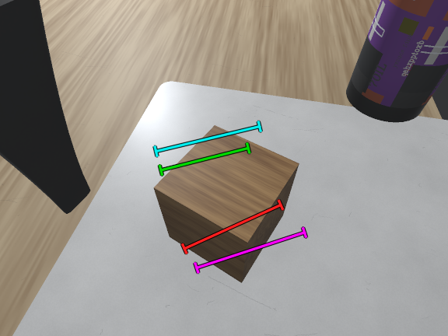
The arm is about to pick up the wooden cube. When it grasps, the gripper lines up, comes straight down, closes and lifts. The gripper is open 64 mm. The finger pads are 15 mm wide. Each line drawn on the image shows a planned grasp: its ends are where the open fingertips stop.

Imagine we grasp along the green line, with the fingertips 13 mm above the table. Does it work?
No.
